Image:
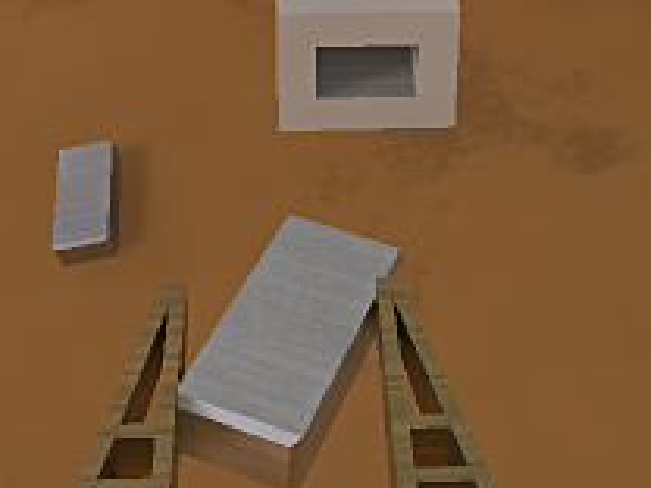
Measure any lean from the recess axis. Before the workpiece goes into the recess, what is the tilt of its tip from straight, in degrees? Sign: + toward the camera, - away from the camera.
-3°
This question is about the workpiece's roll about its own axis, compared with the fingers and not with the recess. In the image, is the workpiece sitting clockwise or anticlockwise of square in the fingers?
clockwise
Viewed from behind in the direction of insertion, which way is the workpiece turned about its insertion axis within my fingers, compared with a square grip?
Clockwise
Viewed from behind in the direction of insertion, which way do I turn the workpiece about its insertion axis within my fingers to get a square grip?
Anticlockwise
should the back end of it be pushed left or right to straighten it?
right
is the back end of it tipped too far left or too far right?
left
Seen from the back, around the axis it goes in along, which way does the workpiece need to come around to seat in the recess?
Counterclockwise
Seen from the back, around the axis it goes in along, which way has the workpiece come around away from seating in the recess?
Clockwise
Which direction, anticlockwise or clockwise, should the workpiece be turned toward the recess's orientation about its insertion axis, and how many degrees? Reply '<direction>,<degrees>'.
anticlockwise,4
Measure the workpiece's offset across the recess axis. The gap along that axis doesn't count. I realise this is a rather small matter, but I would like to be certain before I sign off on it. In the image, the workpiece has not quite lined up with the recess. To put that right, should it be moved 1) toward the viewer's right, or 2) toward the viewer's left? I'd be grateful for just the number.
1
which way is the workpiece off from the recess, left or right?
left
